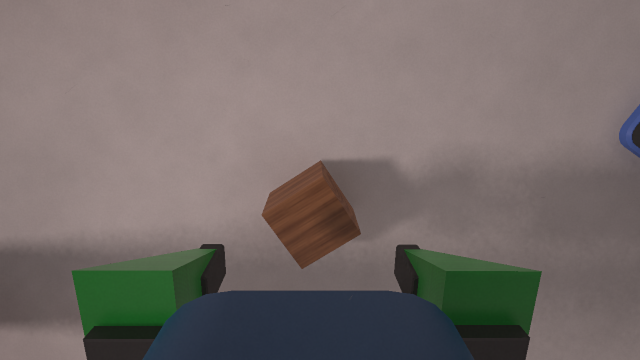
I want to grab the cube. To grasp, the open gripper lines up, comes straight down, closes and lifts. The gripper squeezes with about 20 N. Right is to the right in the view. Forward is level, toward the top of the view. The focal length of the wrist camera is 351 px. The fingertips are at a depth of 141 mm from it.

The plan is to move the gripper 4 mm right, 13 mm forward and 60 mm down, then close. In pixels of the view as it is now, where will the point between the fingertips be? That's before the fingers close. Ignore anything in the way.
[318, 186]

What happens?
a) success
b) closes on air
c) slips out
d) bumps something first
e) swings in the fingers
a
